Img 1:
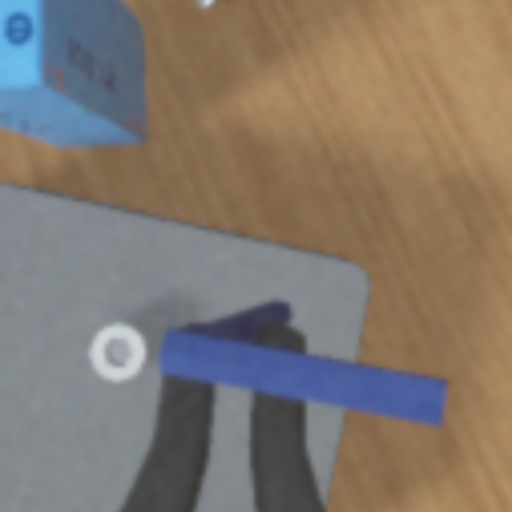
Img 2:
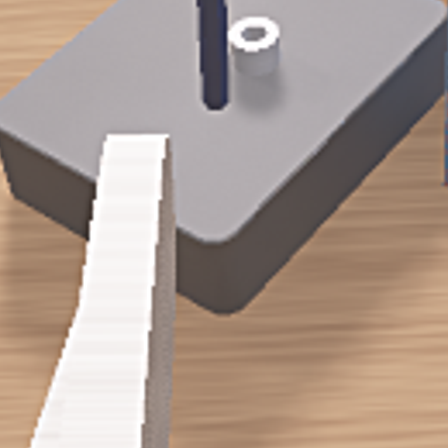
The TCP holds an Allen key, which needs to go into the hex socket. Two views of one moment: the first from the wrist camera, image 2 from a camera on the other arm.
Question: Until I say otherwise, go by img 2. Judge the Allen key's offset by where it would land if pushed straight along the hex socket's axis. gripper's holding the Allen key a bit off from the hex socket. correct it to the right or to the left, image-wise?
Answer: to the right
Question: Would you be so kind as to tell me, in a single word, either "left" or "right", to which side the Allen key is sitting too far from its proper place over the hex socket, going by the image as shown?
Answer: left
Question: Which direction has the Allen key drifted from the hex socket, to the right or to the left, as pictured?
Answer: It has drifted to the left.
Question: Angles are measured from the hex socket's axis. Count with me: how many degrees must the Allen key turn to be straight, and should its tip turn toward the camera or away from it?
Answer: 5 degrees, away from the camera.
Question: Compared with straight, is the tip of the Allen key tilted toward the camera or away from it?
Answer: The tip is tilted 5° toward the camera.
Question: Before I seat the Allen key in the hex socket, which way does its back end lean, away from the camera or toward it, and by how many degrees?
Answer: Away from the camera, by 5 degrees.
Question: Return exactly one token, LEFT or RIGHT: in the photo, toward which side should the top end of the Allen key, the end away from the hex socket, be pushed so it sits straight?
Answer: LEFT
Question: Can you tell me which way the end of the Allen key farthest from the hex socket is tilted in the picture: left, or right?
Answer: Right
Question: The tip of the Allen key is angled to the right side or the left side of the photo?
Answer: It is angled to the left side.
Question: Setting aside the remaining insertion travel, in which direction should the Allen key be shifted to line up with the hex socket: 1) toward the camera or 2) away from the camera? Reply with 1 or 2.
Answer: 2
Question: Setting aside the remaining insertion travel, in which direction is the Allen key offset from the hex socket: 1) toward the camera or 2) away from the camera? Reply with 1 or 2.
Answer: 1
